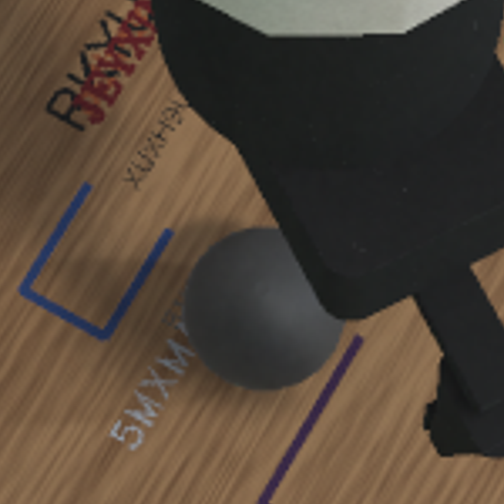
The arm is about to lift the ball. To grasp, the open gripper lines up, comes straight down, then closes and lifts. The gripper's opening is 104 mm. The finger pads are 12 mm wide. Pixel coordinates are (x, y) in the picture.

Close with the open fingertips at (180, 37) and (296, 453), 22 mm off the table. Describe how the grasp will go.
It's held firmly, and lifts cleanly.
